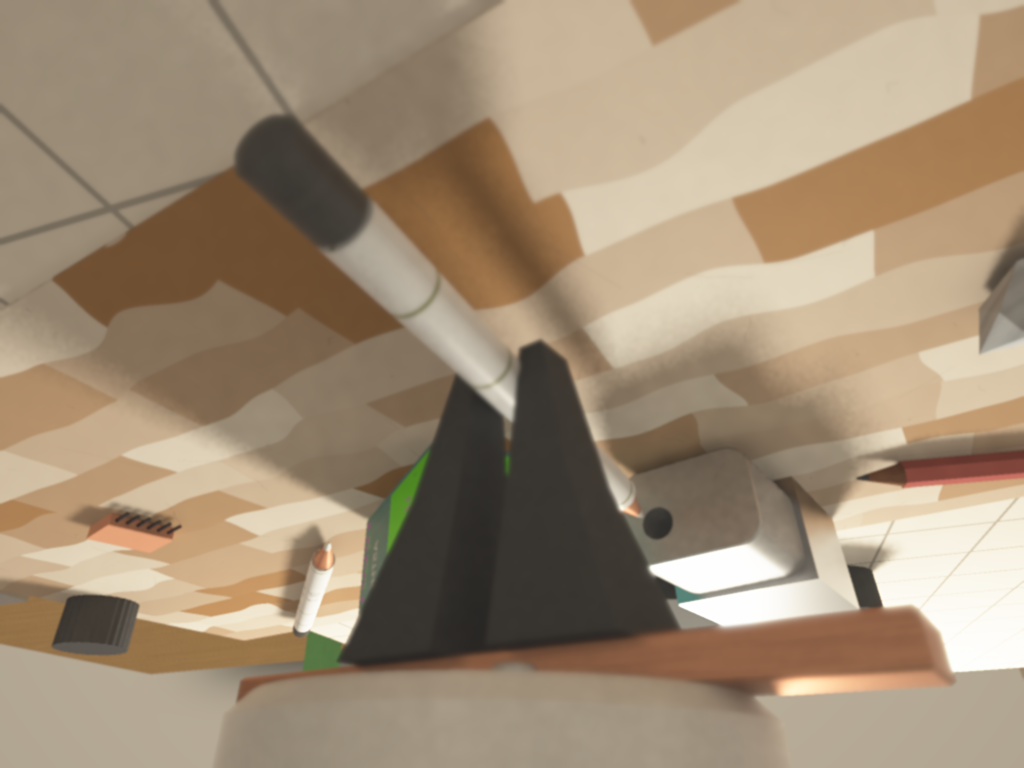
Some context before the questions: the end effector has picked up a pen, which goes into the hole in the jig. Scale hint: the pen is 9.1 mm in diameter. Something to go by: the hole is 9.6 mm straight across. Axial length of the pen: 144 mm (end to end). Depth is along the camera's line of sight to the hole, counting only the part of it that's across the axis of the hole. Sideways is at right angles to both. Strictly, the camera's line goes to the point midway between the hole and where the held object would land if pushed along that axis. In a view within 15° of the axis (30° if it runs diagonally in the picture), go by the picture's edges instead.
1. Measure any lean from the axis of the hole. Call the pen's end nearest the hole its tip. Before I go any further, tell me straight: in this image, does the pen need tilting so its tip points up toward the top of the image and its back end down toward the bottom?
Yes

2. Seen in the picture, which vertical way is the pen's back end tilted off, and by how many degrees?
Up, 5.5°

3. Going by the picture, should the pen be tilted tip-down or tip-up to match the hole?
tip-up

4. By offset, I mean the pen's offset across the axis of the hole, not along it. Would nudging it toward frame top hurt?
No

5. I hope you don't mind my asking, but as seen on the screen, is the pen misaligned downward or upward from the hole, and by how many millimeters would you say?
Downward, 0.7 mm

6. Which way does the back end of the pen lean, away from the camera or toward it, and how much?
Toward the camera, 8.9 degrees.

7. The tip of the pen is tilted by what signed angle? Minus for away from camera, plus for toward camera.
-8.9°

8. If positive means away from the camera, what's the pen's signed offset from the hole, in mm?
-0.7 mm

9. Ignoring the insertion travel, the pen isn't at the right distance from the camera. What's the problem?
It's too close to the camera.
